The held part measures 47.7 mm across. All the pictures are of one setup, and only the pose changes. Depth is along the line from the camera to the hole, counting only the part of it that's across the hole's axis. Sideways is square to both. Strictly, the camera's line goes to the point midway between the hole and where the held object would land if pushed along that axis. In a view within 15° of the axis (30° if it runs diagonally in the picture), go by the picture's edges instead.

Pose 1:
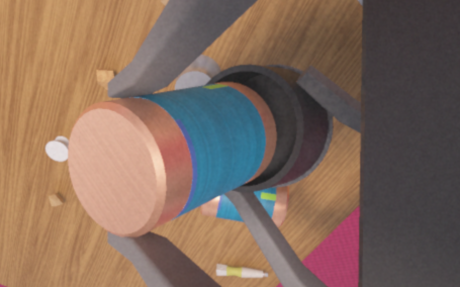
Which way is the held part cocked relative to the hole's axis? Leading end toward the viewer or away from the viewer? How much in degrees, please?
1° away
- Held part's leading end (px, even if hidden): [228, 133]
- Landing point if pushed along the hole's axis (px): [234, 133]

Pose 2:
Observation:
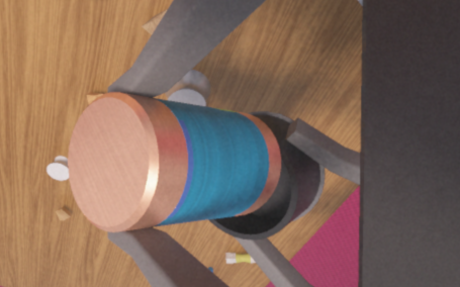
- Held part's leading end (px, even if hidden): [234, 164]
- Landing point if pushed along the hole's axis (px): [242, 159]
